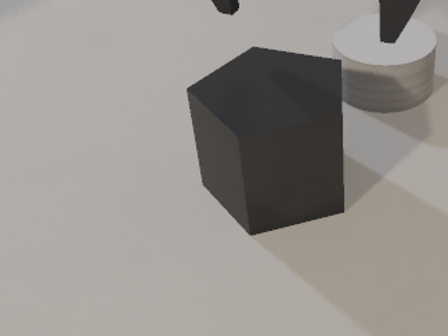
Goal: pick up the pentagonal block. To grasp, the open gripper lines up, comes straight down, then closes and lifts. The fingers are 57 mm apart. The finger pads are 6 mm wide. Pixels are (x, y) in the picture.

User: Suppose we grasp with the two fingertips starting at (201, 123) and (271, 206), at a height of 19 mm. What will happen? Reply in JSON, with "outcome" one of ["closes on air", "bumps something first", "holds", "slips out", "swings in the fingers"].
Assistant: {"outcome": "holds"}
